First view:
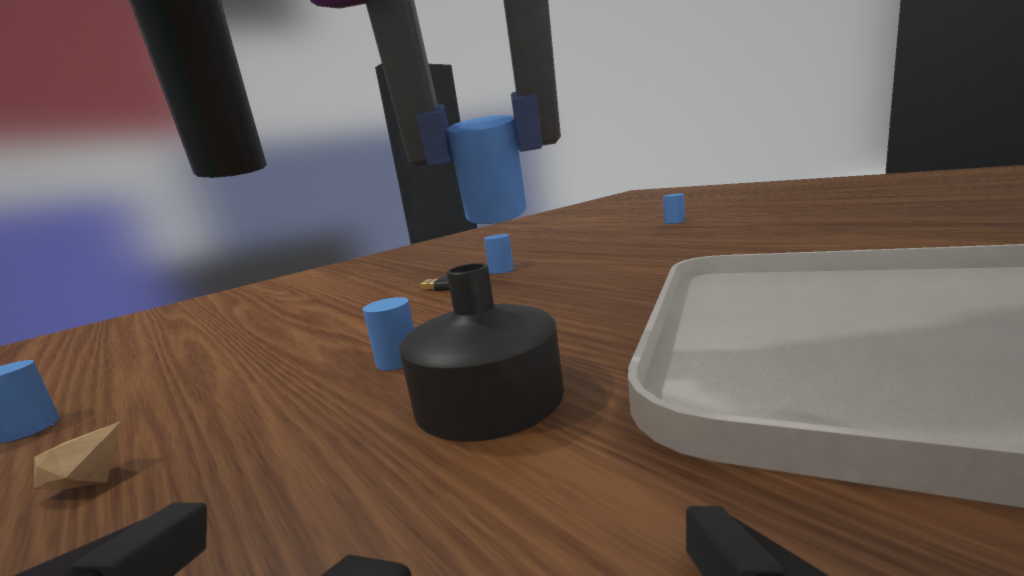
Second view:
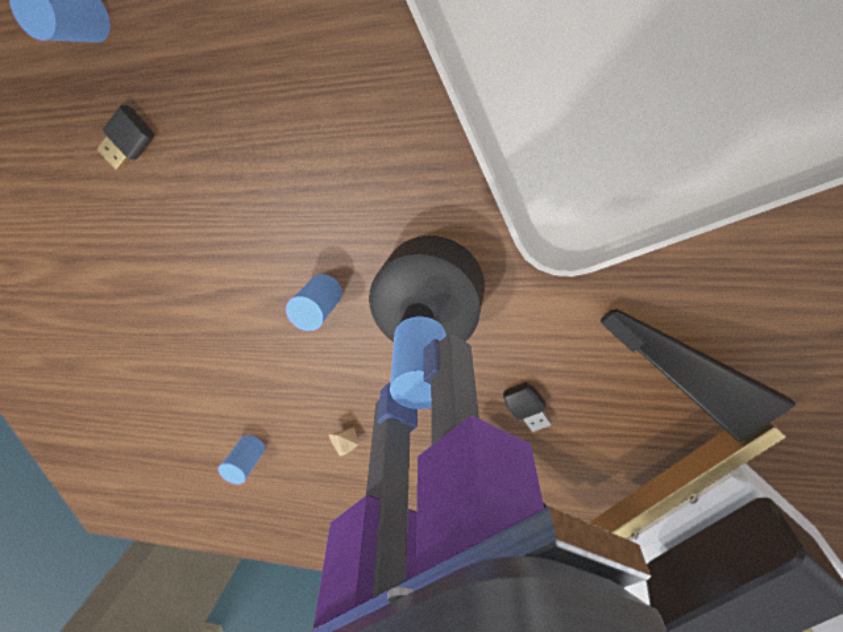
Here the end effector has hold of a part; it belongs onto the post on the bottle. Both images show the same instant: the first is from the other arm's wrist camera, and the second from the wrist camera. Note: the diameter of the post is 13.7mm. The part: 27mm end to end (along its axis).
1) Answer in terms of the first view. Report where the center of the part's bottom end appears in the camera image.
(496, 211)
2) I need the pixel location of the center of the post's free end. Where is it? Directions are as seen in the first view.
(467, 268)
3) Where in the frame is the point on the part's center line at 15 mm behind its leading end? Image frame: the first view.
(487, 164)
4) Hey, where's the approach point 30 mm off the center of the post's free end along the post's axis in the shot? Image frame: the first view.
(451, 173)
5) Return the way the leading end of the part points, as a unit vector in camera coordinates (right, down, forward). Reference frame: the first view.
[0.15, 0.85, 0.51]
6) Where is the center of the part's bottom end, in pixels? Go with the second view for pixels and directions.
(420, 335)
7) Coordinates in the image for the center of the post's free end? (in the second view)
(412, 332)
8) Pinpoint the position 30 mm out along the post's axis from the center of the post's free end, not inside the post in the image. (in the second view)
(394, 375)
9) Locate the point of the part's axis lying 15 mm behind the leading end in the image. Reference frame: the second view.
(419, 364)
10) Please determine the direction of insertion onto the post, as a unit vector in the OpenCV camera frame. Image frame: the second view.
[0.21, -0.49, 0.84]
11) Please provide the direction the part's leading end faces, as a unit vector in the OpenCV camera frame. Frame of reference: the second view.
[0.01, -0.65, 0.76]
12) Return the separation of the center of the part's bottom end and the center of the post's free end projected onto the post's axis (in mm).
17
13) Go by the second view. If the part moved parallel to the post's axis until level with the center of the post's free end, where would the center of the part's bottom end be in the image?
(428, 314)
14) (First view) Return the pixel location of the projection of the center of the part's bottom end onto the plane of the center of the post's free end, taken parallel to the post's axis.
(503, 262)
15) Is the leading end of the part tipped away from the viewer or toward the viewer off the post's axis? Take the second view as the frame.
toward
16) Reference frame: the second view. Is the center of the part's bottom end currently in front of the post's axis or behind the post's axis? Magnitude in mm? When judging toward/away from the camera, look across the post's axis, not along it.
12 mm in front
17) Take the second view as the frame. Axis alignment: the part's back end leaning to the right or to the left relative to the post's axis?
right
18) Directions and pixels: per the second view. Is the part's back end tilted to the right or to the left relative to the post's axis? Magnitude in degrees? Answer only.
14 degrees right
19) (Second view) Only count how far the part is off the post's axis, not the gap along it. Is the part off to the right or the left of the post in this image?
The right
